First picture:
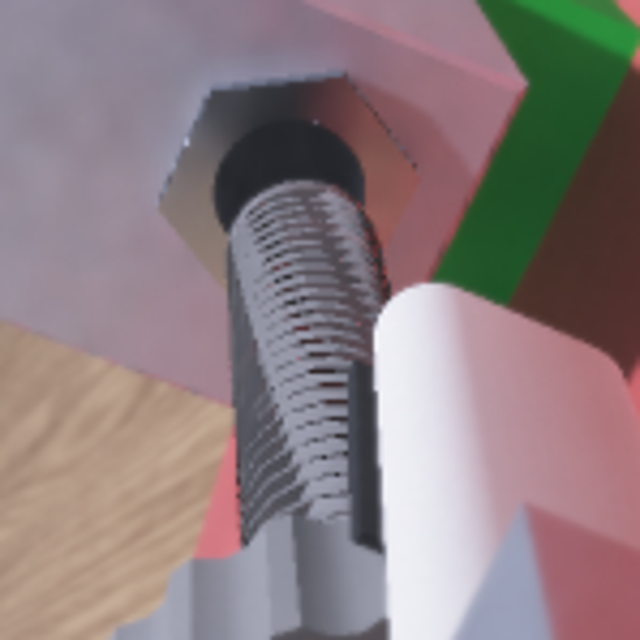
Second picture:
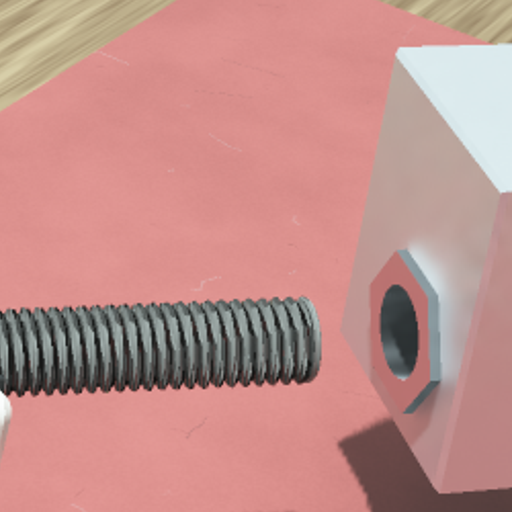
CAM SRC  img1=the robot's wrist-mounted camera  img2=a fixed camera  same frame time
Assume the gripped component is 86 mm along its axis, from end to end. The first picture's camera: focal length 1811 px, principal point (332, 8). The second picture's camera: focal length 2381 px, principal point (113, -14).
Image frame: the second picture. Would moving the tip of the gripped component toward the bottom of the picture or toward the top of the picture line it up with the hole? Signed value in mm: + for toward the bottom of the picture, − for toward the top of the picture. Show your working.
Tip at (308, 339), hole at (398, 331)
Gap along the axis ≈ 18.0 mm
Pushed straight in, it lands at (400, 333)
Its miss has a component of 2.2 px toward the bottom of the picture
Scale that way ≈ 5.53 px/mm
Offset = 2.2 / 5.53 = 0.4 mm
So: -0.4

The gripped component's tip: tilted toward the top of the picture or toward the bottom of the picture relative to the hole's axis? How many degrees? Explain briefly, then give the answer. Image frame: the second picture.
Tip at (308, 339)
50 mm back along its center line: (37, 351)
If it were straight, that would be at (41, 357)
The difference has a component of 6.1 px toward the top of the picture
At about 5.79 px/mm, that's 6.1 / 5.79 = 1.1 mm
Its rear end leans asin(1.1 / 50) = 1° that way, so its tip points toward the bottom of the picture
So: down, 1 degree

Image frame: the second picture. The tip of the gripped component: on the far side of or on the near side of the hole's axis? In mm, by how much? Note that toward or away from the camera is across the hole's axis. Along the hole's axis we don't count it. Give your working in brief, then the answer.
The second picture: tip at (308, 339), hole at (398, 331)
The first picture: tip at (302, 247), hole at (289, 192)
Let g be the gap along the axis, d the offset away from the second picture's camera, and s the offset downward in the second picture
s ≈ 0.4 mm
In the second picture it looks 16.2 mm out along the axis: 0.92 g + 0.4 d = 16.2
In the first picture it looks 5.8 mm out along the axis: 0.36 g + 0.93 d - 0.06 s = 5.8
Solving: g = 17.9 mm, d = -0.7 mm
So: near side, 0.7 mm

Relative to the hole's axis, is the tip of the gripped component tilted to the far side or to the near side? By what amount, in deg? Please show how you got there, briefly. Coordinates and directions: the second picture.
If it were straight, the gripped component would be seen about 68° from end-on
It's seen about 72° from end-on
Its rear end leans 72 - 68 = 4° to the far side, so its tip points to the near side
So: near side, 4 degrees
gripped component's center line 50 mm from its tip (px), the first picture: (340, 532)
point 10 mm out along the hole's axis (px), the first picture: (295, 225)
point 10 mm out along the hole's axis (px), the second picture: (348, 335)
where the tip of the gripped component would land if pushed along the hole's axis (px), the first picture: (291, 186)

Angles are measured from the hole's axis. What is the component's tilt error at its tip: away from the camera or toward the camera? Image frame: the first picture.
The tip is off by 3° toward the camera.

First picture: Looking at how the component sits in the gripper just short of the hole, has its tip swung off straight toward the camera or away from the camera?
Its tip has swung 3° toward the camera.
